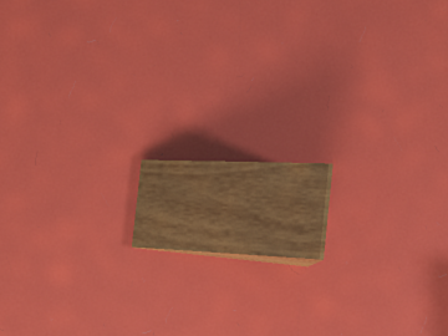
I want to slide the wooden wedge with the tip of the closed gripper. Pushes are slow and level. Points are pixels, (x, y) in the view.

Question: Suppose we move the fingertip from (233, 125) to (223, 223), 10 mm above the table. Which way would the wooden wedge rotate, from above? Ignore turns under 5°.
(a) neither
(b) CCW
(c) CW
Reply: b
